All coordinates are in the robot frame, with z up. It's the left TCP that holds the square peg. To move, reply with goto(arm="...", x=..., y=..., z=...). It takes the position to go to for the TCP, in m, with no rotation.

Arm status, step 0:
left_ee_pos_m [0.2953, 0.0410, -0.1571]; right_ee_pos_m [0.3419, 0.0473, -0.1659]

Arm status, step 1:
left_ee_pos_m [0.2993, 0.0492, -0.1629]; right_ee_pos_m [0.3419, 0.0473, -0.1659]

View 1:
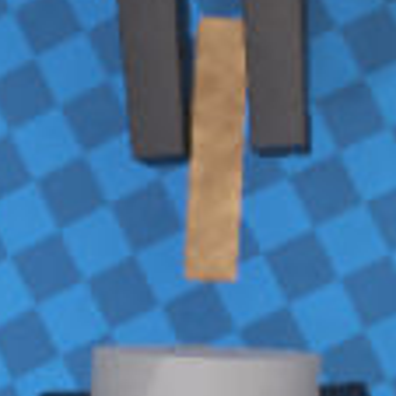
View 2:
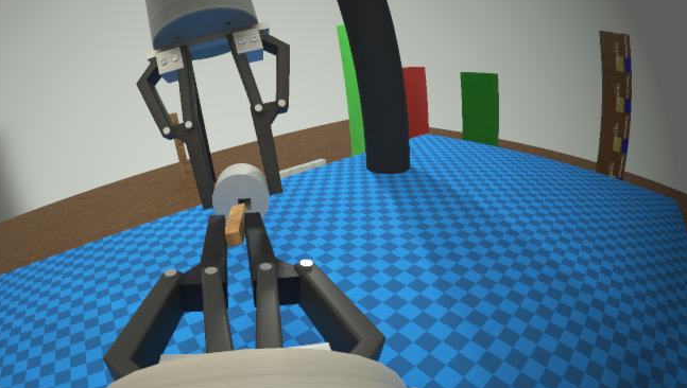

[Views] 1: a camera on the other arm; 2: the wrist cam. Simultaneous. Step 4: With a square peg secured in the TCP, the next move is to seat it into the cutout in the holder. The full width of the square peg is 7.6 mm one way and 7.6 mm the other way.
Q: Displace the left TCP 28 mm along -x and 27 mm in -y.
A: goto(arm="left", x=0.2713, y=0.0222, z=-0.1629)
